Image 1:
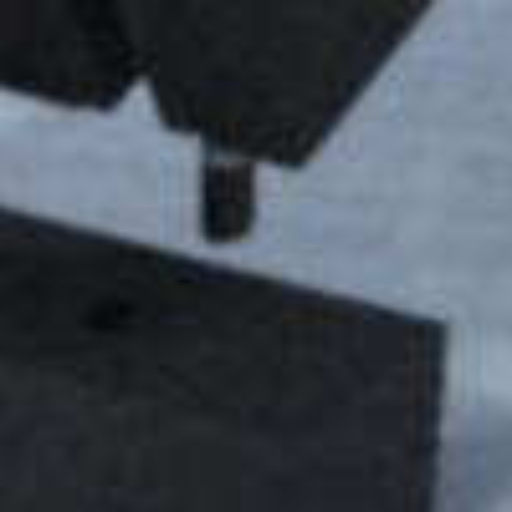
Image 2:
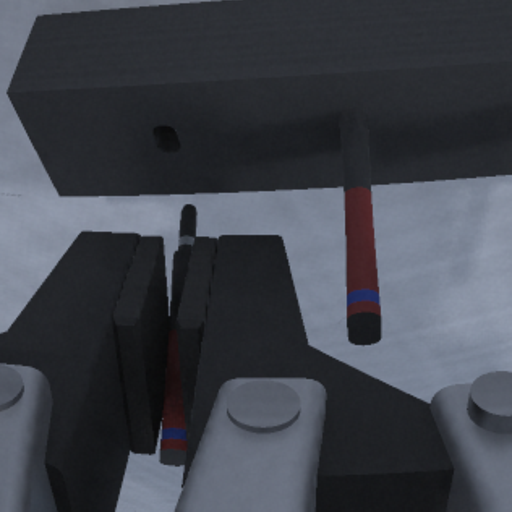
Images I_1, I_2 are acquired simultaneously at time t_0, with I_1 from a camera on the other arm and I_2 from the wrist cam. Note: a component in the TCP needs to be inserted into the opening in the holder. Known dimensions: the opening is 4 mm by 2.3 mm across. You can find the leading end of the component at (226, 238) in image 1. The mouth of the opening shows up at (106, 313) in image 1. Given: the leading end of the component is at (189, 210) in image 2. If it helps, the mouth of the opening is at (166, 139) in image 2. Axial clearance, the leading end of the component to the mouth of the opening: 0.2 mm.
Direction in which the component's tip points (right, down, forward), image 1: [-0.05, 0.94, 0.33]
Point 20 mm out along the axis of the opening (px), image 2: (138, 319)
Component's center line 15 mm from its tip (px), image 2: (181, 332)
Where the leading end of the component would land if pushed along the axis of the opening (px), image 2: (189, 209)
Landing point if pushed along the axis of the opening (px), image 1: (226, 241)
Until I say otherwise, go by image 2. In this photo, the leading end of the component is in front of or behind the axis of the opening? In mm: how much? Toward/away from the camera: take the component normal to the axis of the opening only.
11 mm behind
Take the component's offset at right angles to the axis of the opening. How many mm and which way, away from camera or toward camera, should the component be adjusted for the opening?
11 mm toward the camera.
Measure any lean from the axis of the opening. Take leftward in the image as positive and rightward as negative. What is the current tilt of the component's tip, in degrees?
2.4°
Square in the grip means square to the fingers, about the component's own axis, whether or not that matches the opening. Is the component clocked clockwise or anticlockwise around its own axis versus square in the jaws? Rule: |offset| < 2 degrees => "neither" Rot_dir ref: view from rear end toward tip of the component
Clockwise
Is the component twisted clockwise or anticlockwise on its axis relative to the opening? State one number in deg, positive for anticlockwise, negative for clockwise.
-15.2
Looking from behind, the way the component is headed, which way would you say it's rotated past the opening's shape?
Clockwise.
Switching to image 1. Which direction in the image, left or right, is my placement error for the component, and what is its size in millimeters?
Right, 6 mm
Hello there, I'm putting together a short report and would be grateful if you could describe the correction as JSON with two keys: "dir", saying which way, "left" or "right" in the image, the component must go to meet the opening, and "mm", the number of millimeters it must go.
{"dir": "left", "mm": 6}
